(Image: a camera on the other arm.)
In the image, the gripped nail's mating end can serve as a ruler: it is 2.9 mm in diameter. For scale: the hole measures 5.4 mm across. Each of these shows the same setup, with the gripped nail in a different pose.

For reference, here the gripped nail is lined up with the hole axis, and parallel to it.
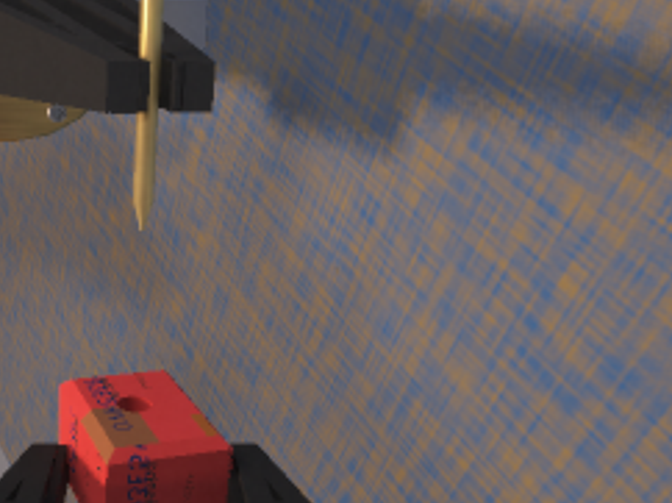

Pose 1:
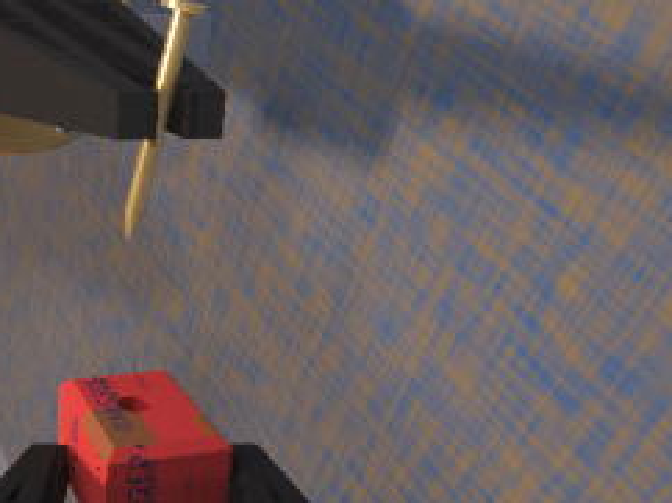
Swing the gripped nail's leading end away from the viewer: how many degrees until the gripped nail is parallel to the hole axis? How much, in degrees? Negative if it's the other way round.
-2.2
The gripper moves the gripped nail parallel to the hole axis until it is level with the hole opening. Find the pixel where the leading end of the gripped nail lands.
[122, 383]
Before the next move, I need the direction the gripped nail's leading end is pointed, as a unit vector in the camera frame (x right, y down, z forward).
[-0.24, 0.88, 0.42]

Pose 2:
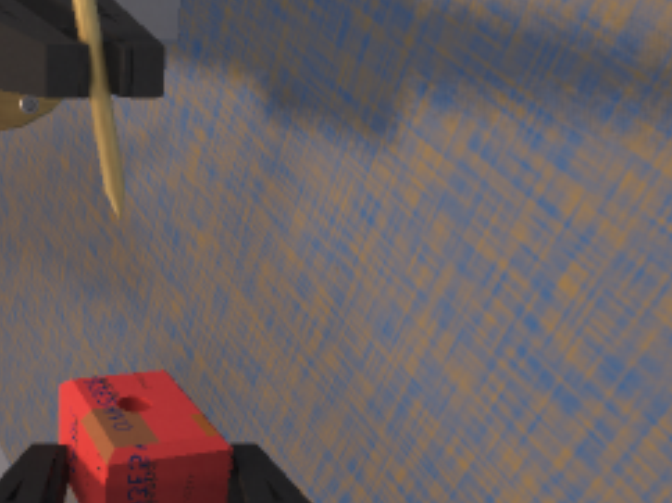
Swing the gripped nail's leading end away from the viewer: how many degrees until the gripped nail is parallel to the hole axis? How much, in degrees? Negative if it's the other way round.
-0.1
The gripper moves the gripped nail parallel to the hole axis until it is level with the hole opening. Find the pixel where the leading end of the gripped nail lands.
[113, 405]
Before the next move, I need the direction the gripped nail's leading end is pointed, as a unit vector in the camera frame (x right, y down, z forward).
[0.15, 0.91, 0.39]

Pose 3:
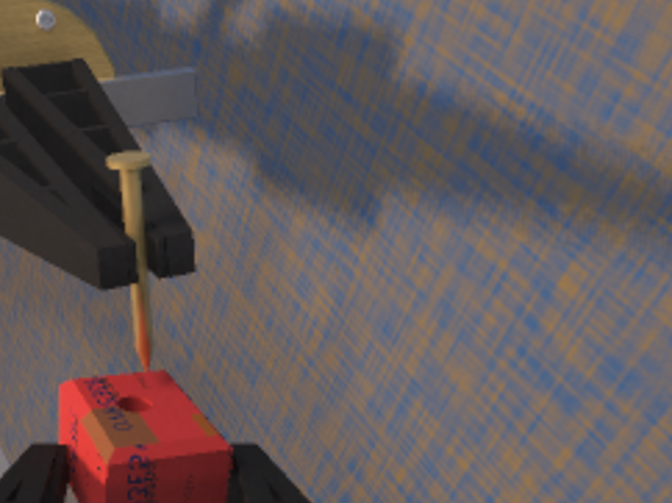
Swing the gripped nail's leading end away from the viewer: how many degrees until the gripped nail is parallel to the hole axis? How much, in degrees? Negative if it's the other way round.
-2.5
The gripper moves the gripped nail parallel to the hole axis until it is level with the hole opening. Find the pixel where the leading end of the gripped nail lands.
[146, 384]
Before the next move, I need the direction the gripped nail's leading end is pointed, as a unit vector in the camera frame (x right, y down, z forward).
[0.08, 0.90, 0.43]

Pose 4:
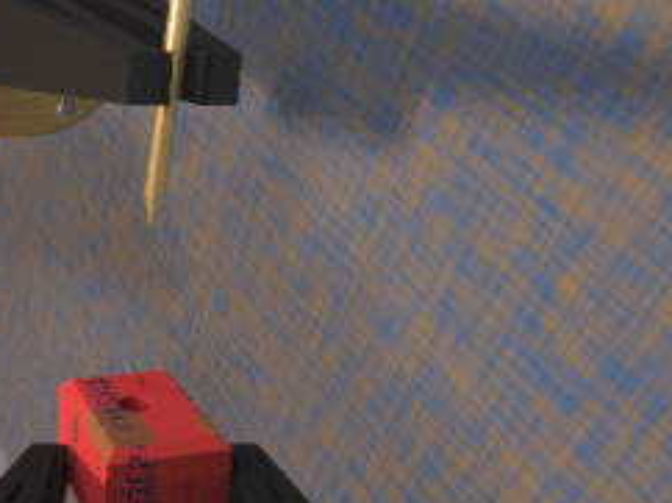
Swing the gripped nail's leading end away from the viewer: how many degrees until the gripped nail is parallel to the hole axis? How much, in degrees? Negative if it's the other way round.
+1.4
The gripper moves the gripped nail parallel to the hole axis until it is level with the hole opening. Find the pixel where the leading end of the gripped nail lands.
[142, 408]
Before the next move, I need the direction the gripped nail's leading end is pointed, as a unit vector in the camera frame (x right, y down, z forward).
[-0.13, 0.92, 0.37]
